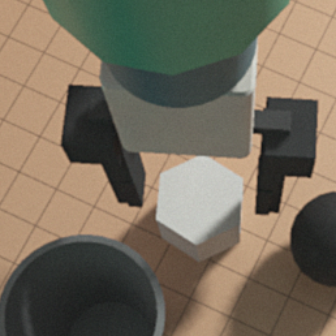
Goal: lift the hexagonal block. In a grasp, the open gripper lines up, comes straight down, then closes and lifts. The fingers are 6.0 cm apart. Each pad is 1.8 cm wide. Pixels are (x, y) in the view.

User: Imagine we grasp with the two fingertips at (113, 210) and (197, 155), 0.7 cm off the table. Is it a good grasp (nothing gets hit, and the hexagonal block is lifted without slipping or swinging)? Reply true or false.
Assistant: false
